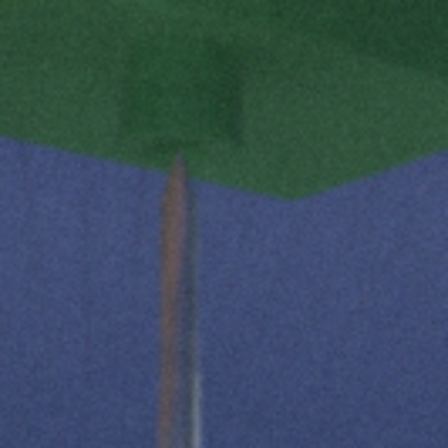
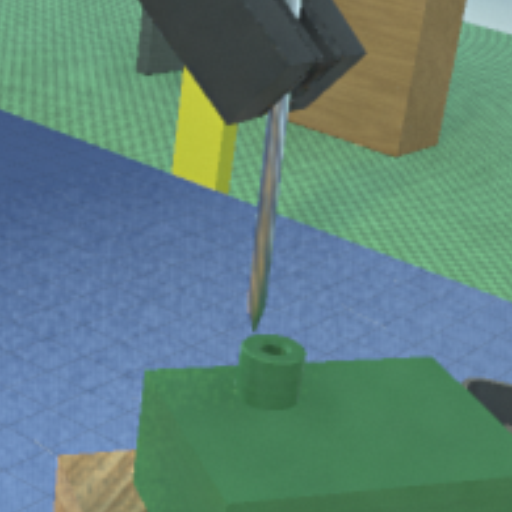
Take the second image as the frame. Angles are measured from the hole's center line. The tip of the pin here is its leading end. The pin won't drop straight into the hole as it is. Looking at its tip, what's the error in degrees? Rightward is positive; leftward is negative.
+2°
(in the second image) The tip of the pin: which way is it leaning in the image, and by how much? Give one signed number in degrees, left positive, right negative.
-2°
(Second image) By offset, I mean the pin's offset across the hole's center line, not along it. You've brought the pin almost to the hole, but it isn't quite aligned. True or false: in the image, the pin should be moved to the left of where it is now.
False
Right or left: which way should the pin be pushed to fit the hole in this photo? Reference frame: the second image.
It should be pushed to the right.
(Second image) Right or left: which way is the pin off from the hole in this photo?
It's off to the left.
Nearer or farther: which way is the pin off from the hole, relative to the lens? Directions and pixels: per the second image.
Farther
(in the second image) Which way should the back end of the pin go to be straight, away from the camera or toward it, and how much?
Toward the camera, 3 degrees.
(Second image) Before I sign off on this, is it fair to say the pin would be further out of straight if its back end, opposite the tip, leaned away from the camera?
Yes
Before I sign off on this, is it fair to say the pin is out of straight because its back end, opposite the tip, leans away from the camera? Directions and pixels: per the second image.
Yes
